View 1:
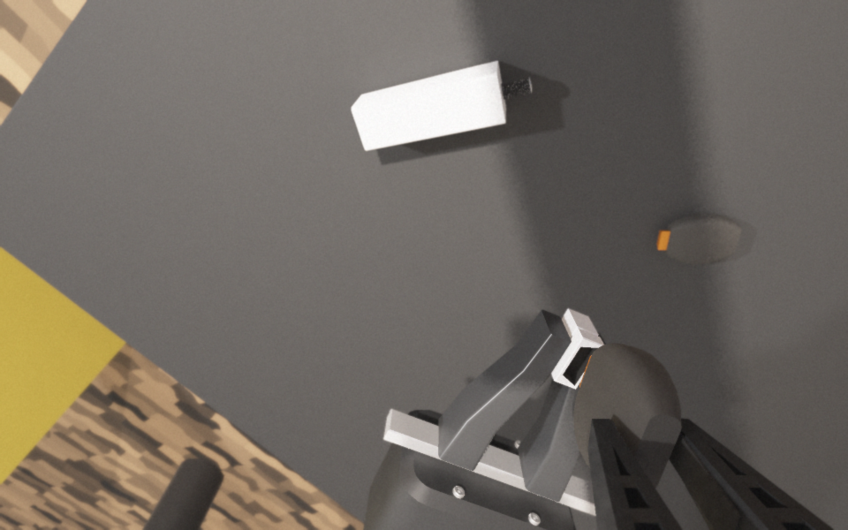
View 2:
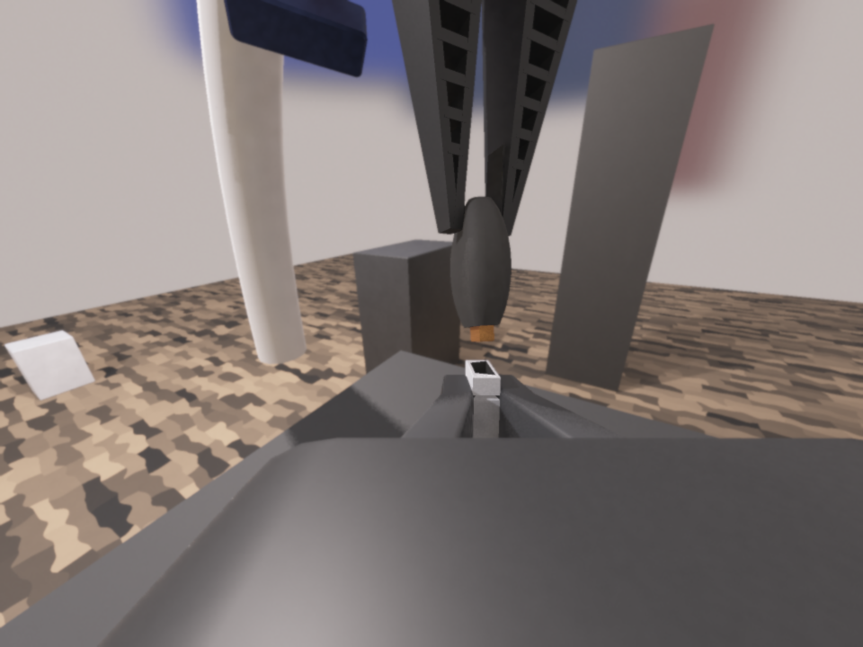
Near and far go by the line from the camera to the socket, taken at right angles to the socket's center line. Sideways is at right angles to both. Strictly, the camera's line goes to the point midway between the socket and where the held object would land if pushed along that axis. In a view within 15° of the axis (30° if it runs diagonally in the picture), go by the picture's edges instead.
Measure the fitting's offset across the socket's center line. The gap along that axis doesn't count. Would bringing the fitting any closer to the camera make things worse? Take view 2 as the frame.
No

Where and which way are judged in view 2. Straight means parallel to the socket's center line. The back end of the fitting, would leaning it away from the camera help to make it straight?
No

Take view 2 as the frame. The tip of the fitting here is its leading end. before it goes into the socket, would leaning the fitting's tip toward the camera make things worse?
yes

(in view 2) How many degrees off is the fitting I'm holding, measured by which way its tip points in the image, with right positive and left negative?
5°

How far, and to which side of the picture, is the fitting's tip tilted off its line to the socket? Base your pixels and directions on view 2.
5° to the right

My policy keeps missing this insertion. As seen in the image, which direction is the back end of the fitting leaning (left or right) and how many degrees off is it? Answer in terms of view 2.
Left, 5 degrees
